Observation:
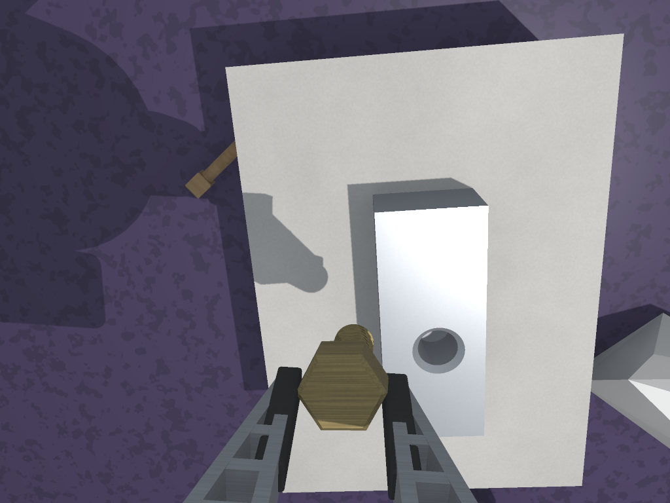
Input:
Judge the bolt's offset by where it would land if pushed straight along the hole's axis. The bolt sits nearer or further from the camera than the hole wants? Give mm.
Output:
Nearer, 16 mm.

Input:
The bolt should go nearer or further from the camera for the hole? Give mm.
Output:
Further, 16 mm.

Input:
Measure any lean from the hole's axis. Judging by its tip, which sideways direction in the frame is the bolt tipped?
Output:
Right

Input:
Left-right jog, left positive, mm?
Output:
-26 mm

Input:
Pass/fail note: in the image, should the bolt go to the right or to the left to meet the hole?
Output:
To the right

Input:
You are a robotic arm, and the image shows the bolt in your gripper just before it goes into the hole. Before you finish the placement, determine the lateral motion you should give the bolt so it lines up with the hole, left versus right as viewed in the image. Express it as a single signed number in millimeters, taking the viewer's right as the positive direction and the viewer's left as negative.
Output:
+26 mm

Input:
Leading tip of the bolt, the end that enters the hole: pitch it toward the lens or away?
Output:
Toward the lens
